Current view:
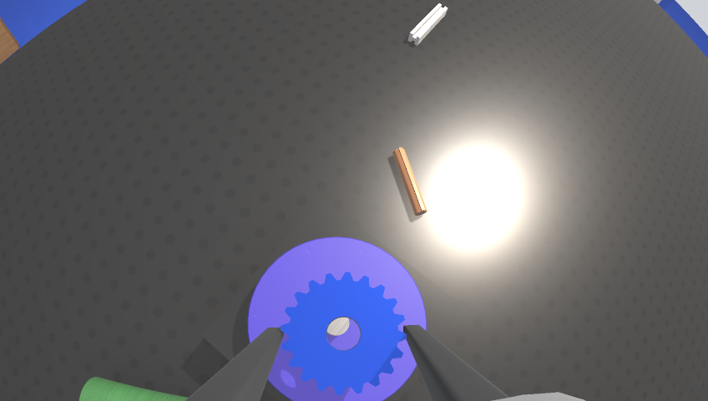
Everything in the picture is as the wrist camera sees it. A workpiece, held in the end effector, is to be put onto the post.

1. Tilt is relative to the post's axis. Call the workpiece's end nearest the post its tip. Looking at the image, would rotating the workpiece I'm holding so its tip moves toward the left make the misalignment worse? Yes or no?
No

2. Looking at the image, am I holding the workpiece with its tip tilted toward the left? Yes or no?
No

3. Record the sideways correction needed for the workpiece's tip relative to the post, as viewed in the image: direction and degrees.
Left, 5°

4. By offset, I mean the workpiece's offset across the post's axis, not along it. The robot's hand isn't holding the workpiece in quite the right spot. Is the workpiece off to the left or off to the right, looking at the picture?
It's off to the right.

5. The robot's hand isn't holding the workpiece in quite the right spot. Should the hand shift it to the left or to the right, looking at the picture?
It should shift it to the left.

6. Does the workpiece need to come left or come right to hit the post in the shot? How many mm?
Left, 2.3 mm

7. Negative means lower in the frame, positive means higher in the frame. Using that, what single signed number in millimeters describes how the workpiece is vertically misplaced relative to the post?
-4.9 mm
